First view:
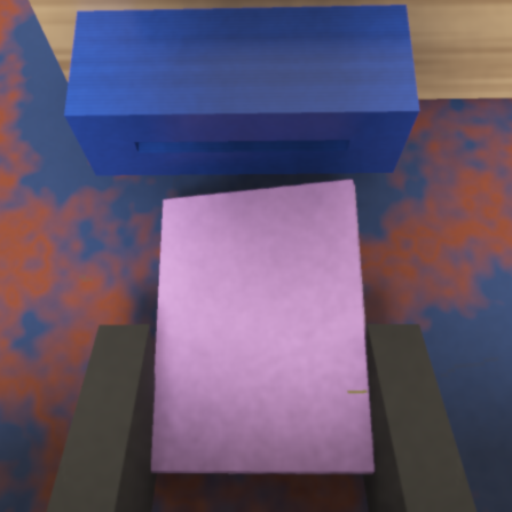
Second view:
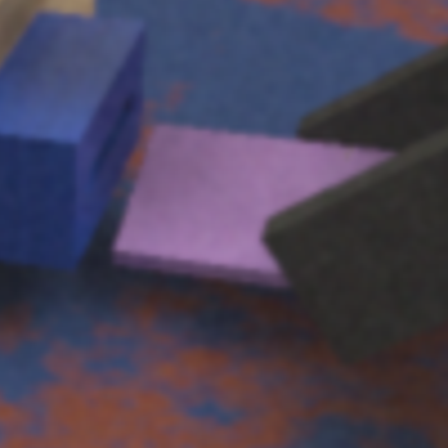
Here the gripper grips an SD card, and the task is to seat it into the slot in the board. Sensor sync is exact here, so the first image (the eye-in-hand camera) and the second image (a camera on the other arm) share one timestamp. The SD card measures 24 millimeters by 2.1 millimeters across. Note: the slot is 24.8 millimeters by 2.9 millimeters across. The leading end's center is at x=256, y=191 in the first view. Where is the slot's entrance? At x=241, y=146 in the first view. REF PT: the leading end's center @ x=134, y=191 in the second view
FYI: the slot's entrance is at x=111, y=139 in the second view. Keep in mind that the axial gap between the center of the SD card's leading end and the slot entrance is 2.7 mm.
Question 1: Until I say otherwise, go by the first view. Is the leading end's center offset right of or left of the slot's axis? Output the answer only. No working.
Right
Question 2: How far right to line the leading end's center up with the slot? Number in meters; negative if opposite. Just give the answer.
-0.002
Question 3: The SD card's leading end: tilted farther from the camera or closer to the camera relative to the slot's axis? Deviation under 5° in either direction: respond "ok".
ok
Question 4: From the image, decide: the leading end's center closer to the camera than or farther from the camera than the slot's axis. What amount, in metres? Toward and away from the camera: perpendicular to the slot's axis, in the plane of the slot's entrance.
Farther, 0.007 m
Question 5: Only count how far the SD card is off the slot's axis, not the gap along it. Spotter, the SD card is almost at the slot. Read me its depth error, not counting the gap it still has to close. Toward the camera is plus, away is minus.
-7 mm
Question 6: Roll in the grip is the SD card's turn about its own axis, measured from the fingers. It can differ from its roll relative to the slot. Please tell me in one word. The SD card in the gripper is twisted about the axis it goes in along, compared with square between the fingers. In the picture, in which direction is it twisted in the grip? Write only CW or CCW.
CCW
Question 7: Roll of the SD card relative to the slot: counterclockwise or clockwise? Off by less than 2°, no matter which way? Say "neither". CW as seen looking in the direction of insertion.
Counterclockwise
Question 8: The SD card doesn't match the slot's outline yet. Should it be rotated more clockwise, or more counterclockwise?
It should be rotated more clockwise.
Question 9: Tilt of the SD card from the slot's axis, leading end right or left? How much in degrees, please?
0°
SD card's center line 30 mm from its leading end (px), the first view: x=259, y=452
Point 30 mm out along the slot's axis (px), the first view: x=242, y=420
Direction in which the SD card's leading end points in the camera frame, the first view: [0.01, -0.91, 0.42]
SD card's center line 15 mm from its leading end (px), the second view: x=258, y=207
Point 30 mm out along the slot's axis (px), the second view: x=367, y=170
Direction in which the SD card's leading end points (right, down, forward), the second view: [-0.96, -0.11, 0.25]
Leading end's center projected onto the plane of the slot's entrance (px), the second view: x=112, y=188
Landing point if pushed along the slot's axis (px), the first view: x=256, y=172
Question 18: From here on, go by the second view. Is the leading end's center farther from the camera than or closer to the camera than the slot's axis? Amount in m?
Farther, 0.005 m
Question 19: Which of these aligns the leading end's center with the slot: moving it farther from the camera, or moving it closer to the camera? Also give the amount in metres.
Closer, 0.005 m
